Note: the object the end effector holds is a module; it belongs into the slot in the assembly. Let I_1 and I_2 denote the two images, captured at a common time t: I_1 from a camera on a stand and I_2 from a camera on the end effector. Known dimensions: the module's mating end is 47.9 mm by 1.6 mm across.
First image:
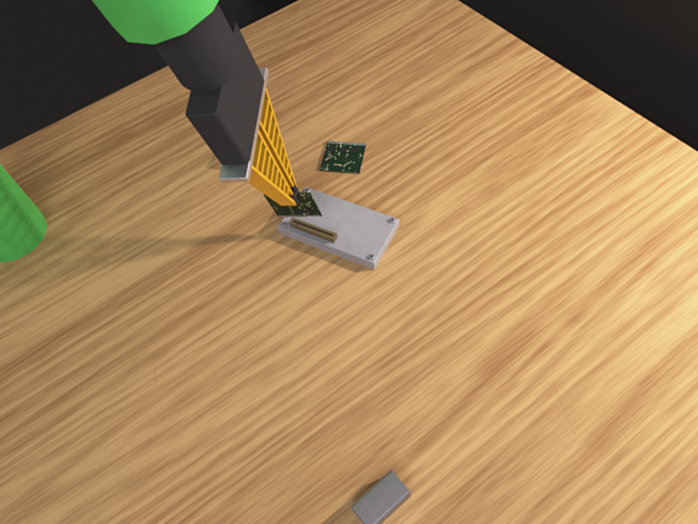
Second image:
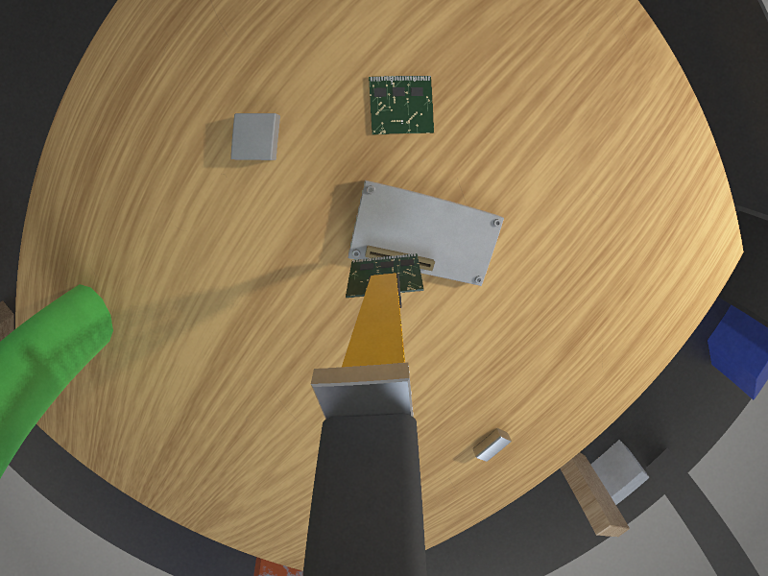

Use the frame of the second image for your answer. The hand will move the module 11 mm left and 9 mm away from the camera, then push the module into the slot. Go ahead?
Not yet. That move goes the wrong way. Tilt the module's tail end 8° right and 8° towards the camera, pivoting on its leading end. Turn it 21° clockwise, as seen from its tail end. Move the module 11 mm right and 9 mm away from the camera. Then guide it straight in.
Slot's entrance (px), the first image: [312, 228]
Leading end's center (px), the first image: [300, 216]
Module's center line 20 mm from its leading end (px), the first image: [294, 207]
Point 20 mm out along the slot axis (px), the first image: [309, 216]
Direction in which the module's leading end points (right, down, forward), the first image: [0.20, 0.40, 0.90]
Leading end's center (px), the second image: [384, 257]
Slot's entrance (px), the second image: [400, 259]
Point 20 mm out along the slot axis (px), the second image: [404, 267]
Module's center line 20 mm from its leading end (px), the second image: [384, 271]
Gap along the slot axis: 11 mm
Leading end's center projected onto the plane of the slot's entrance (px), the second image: [383, 253]
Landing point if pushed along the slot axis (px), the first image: [301, 222]
